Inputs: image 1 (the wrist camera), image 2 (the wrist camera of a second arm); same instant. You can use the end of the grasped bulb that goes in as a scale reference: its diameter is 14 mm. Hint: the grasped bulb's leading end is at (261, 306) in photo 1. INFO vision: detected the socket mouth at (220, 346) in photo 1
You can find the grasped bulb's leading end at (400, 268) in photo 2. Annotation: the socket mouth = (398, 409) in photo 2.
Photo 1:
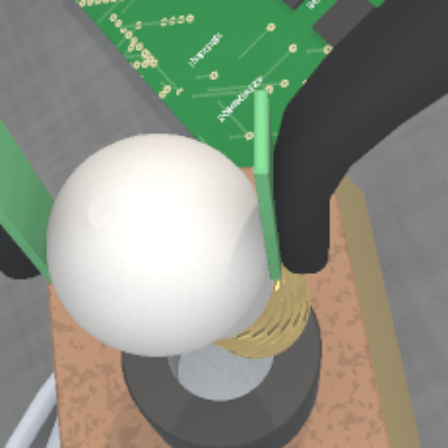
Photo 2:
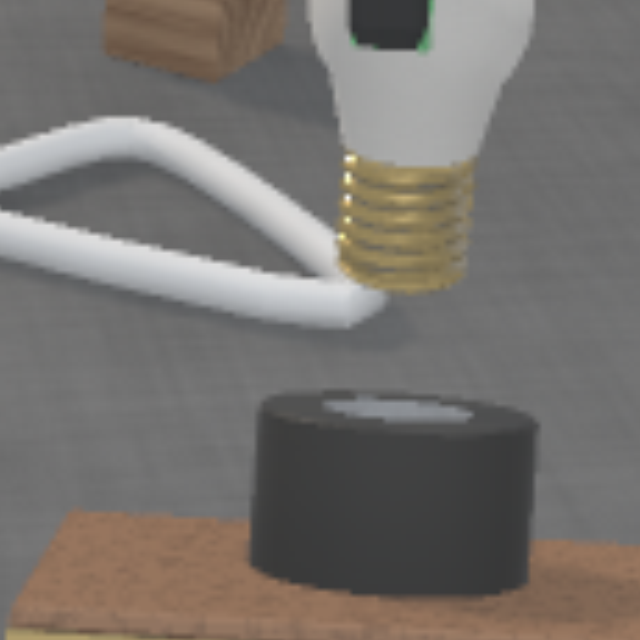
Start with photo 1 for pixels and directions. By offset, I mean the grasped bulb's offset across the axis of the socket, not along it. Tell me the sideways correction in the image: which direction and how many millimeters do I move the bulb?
Left, 6.4 mm

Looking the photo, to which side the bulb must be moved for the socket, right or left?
Left

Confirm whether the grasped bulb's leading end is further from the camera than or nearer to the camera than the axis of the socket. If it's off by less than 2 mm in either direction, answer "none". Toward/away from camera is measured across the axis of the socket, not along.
none

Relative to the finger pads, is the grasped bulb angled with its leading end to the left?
No
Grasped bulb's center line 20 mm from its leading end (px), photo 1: (195, 266)
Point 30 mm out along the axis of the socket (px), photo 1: (201, 278)
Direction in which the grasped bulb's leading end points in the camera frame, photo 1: [0.38, 0.31, 0.88]
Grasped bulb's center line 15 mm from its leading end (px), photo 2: (411, 133)
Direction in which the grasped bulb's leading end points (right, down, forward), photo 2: [-0.07, 0.94, 0.35]
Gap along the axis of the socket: 13.9 mm
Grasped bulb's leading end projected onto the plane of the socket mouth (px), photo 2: (391, 401)
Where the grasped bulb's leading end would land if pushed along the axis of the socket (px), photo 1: (264, 335)

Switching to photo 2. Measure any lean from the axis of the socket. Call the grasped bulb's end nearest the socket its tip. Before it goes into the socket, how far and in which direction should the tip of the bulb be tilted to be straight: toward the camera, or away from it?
20° toward the camera
